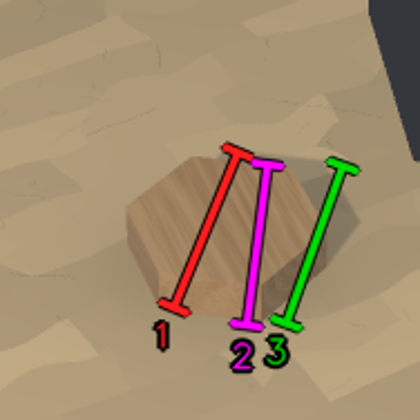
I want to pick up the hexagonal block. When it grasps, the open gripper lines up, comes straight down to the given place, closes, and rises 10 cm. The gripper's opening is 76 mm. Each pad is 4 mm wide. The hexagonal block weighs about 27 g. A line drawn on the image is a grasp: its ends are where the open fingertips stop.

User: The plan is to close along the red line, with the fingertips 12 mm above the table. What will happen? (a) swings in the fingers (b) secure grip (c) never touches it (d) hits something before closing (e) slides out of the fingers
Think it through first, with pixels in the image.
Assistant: Open fingertips: [174, 307] and [237, 152]
Way in: clear.
The fingers overlap it by 5 mm from their tips.
Width at the pads: 56 mm
Once gripped, the pads press on it about 5° from head-on.
Weight: about 27 g
Center of mass: [226, 237], 6 mm horizontally from the middle of where it's gripped
The pads can hold that.
Answer: b
